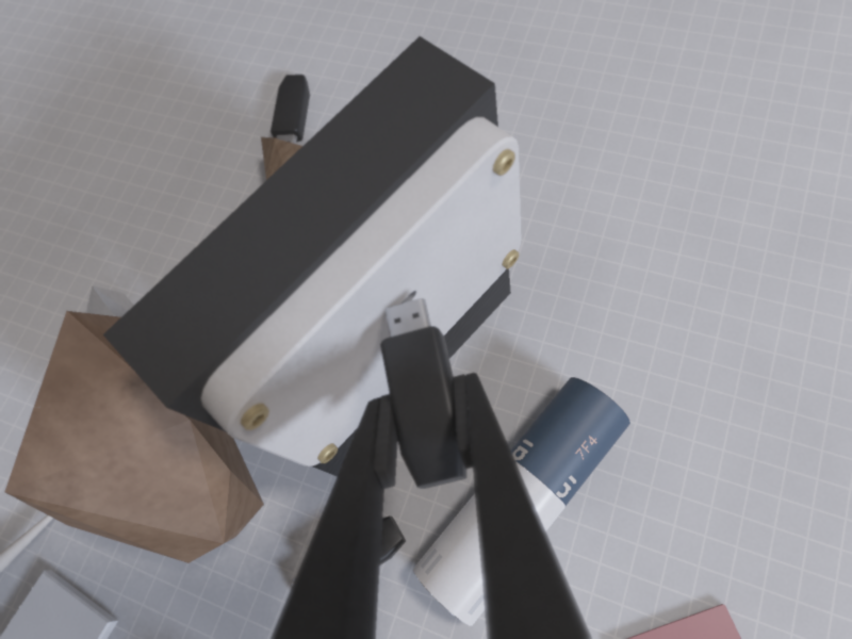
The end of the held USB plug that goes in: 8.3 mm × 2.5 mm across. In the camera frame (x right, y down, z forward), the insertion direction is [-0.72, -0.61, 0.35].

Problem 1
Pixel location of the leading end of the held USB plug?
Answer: (405, 304)

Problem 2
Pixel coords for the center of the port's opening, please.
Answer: (401, 306)

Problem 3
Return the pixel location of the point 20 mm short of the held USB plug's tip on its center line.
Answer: (425, 403)

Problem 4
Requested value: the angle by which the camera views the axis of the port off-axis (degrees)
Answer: 67 degrees

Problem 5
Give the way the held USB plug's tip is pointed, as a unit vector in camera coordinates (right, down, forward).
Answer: [-0.20, -0.91, 0.37]

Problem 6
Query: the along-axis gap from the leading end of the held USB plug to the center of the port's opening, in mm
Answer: 2.4 mm

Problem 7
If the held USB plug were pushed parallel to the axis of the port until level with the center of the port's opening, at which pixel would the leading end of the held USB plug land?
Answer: (396, 297)

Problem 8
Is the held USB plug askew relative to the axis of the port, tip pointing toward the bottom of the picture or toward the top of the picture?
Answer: Up

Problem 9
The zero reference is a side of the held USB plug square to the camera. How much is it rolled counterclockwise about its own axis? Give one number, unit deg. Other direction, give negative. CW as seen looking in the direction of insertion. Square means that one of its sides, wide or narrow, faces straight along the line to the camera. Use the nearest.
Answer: 10

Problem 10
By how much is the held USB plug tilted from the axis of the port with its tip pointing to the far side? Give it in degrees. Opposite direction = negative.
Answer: 6

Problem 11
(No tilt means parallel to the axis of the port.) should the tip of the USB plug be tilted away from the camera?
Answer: no

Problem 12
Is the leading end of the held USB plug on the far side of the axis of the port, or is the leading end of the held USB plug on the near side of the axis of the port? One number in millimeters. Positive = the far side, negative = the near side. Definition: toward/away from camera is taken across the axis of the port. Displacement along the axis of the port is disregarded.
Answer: -5.1
